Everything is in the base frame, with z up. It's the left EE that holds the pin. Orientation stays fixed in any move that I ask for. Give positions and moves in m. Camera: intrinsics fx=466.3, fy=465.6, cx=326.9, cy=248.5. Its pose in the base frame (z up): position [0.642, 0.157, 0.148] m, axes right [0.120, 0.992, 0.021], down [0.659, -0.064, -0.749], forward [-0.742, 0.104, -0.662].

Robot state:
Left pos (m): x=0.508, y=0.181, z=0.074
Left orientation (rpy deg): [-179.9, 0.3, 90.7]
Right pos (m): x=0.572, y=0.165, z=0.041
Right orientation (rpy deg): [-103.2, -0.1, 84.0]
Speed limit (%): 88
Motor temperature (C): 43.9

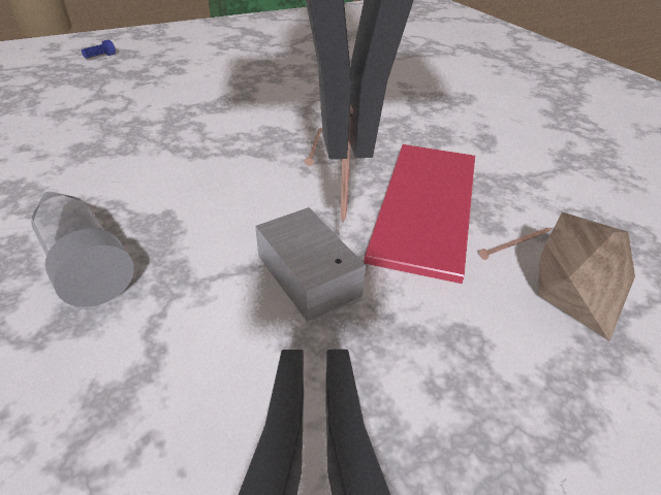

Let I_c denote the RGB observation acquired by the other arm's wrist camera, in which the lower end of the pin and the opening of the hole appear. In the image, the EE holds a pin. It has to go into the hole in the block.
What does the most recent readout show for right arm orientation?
[-103.2, -0.1, 84.0]
